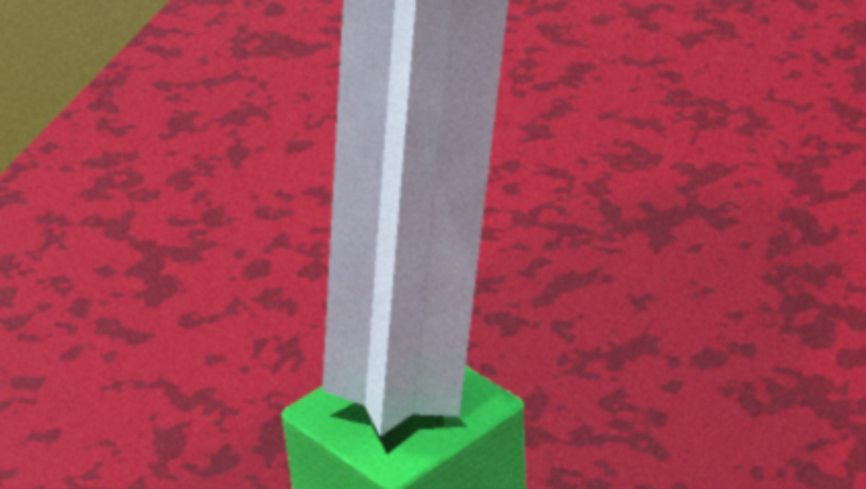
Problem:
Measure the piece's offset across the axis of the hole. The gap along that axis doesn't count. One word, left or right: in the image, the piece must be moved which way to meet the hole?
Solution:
right

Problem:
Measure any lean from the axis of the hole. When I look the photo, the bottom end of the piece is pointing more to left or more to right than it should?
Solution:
left

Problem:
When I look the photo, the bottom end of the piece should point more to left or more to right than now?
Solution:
right

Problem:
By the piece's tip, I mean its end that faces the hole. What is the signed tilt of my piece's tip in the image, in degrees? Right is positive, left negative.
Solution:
-8°

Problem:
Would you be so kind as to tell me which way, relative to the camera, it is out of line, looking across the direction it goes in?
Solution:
Away from the camera

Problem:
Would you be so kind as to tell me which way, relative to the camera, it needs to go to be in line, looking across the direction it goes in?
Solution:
Toward the camera

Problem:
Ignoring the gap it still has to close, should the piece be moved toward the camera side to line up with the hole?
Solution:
Yes
